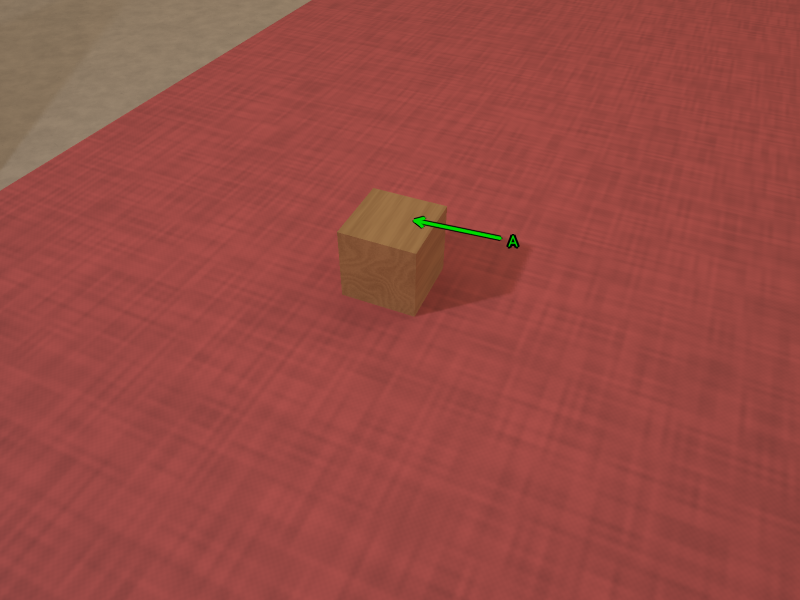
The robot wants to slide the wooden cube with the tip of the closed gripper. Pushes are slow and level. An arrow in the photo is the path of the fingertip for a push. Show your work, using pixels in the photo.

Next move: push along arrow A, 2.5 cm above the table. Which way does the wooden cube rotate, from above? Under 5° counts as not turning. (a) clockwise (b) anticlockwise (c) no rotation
Center of mass: [393, 251]
Path: [500, 238] to [415, 220]
Looking along the push, its line passes 0.9 cm right of the center of mass.
Pushing on the right turns it counterclockwise.
Answer: b
